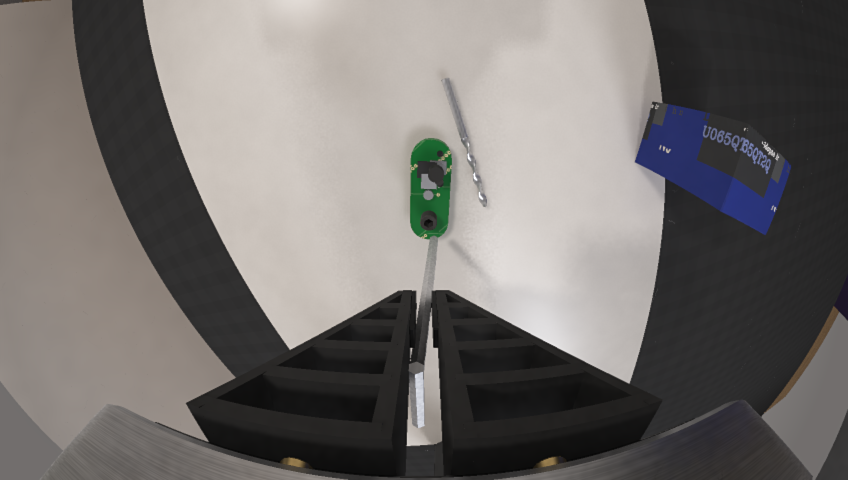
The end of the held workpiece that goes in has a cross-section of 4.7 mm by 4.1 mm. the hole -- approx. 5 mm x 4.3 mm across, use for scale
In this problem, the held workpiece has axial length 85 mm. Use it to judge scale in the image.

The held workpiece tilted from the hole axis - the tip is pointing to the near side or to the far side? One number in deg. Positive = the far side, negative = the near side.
1

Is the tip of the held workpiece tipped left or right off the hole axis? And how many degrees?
Right, 2°

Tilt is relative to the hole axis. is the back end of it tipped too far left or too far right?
left

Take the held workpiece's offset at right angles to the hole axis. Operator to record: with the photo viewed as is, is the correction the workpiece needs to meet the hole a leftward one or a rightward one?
Leftward

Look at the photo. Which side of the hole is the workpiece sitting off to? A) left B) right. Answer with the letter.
B

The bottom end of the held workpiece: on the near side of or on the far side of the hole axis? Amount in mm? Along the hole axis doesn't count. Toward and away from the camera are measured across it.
Far side, 6.8 mm

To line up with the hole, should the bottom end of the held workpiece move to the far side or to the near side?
Near side

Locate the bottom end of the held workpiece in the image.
(434, 239)

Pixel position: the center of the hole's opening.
(428, 223)

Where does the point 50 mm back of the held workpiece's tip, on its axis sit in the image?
(425, 302)

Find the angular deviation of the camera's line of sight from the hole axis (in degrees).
25°

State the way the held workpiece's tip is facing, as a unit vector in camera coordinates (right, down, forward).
[0.09, -0.45, 0.89]

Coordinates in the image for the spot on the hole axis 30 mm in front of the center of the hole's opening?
(425, 253)

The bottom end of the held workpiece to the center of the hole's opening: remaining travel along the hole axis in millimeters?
3.9 mm

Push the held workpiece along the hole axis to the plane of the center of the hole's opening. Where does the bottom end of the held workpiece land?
(434, 236)

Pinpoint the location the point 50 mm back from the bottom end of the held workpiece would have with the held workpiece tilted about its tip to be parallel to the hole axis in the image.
(430, 303)
